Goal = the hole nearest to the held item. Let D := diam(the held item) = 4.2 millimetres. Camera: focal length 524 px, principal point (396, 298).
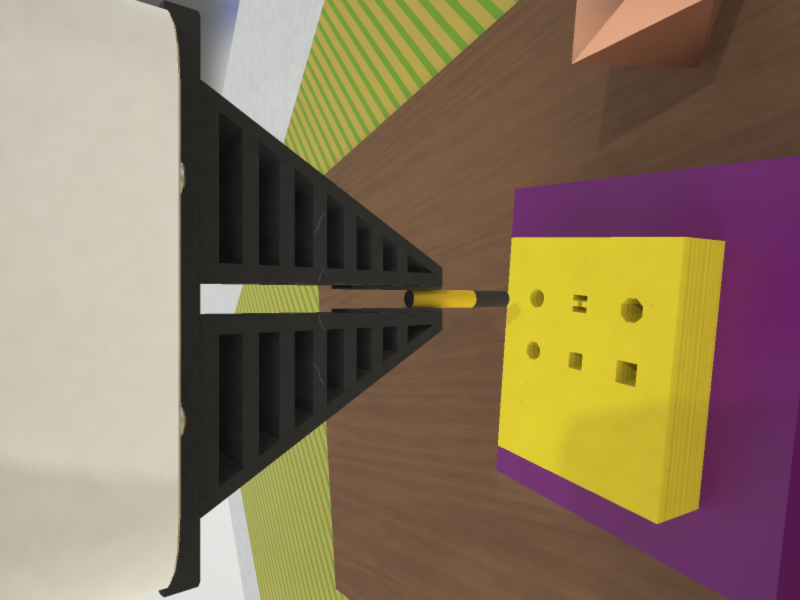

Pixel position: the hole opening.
(536, 298)

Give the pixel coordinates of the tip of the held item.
(503, 298)

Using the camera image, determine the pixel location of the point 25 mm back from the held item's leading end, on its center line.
(422, 298)

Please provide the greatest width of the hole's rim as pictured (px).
19 px

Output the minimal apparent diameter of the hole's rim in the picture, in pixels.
14 px

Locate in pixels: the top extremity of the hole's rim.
(536, 288)

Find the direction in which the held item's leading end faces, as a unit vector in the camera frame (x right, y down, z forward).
[0.86, 0.00, 0.51]

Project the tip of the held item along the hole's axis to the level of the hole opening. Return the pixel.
(531, 298)

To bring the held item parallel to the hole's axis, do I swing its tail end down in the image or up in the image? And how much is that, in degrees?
0°

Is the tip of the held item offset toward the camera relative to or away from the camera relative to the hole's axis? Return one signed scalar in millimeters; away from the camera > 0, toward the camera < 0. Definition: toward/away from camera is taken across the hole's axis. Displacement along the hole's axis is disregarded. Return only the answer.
2.0

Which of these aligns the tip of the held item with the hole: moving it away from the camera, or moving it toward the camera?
toward

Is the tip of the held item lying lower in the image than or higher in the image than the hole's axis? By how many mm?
lower, 0.1 mm

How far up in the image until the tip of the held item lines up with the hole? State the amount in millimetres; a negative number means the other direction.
0.1

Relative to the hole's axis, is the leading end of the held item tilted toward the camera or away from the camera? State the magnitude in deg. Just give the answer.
0°

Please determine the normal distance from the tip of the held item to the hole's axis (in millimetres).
2.0 mm
